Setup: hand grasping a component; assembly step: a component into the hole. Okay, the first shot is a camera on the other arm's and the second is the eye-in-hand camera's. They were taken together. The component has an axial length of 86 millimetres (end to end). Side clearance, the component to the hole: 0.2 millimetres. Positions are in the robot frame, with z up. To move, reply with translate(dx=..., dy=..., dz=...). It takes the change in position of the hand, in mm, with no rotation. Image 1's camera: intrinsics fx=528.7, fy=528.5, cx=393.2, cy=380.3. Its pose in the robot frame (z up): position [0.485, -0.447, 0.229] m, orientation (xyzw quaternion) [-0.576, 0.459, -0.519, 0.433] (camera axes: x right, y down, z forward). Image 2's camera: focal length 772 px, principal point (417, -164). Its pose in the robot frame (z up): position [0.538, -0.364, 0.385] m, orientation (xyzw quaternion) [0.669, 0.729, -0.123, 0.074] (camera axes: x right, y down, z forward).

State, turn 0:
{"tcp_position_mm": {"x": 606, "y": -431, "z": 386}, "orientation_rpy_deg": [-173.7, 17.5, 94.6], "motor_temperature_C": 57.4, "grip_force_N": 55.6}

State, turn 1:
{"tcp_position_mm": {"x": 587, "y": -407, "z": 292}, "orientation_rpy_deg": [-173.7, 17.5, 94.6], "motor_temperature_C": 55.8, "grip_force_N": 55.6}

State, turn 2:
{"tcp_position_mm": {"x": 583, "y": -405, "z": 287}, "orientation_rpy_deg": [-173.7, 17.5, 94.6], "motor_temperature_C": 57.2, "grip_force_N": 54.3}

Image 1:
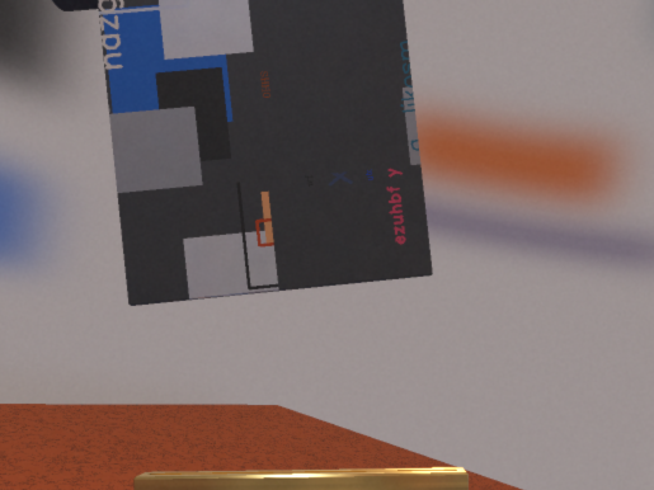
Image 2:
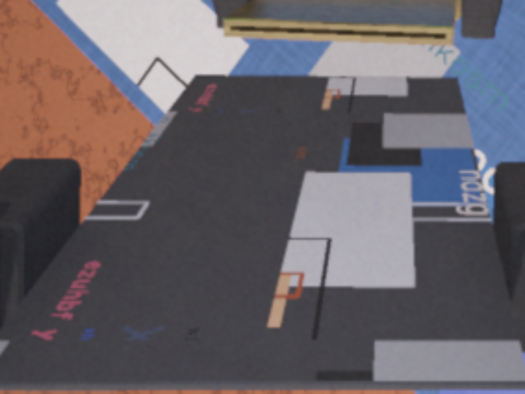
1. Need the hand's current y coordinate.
-405
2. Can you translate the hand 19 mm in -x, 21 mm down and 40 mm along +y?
translate(dx=-19, dy=40, dz=-21)
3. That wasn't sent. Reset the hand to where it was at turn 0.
translate(dx=23, dy=-26, dz=99)
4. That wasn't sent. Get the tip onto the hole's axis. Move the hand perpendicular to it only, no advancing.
translate(dx=-1, dy=-4, dz=1)
